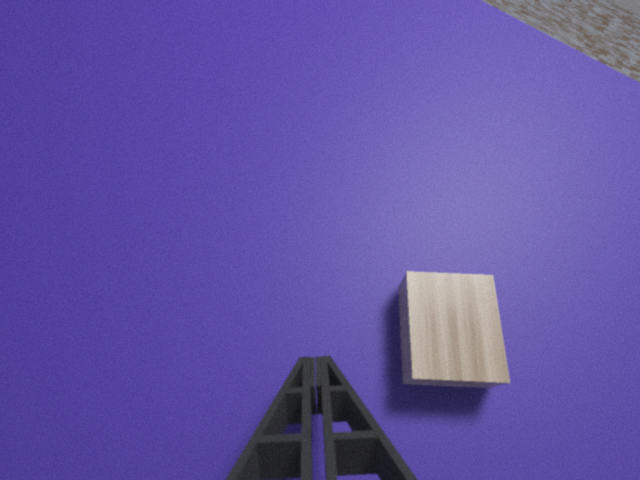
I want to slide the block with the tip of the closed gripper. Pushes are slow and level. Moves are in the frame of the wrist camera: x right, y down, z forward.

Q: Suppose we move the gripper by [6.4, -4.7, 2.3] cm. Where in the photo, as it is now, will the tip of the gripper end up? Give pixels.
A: [447, 257]

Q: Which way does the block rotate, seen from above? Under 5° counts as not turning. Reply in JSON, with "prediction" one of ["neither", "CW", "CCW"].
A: {"prediction": "CW"}

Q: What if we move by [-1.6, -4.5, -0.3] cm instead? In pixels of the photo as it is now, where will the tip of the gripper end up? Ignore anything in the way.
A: [276, 264]

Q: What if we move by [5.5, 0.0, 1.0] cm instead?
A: [436, 363]
